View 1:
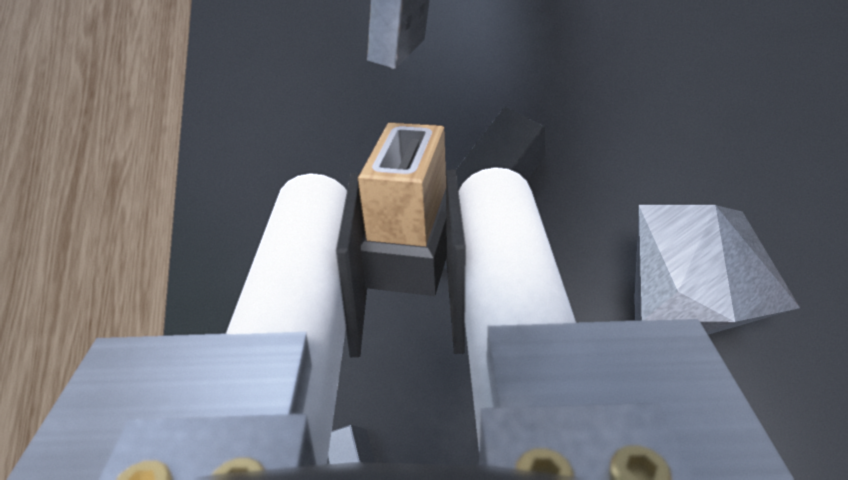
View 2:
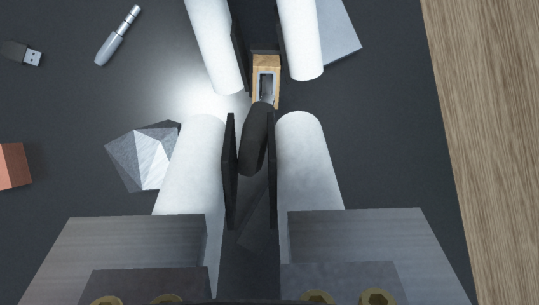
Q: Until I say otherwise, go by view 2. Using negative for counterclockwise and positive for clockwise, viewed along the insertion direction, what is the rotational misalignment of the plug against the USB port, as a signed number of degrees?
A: +8.0°
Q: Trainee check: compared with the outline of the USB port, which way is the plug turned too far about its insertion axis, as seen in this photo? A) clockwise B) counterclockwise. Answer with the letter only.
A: A
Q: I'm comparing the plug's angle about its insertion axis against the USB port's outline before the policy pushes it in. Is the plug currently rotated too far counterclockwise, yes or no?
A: No.
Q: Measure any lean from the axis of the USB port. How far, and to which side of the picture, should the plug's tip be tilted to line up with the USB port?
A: 10.2° to the left
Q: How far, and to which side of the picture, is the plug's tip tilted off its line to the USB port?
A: 10.2° to the right
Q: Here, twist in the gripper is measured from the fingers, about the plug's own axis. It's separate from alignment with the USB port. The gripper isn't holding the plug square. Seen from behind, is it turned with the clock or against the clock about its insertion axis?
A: It's turned with the clock.
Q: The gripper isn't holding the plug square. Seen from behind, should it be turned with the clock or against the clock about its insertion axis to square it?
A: It should be turned against the clock.
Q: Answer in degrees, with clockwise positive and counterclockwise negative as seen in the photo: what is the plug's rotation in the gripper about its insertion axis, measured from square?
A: +11.2°
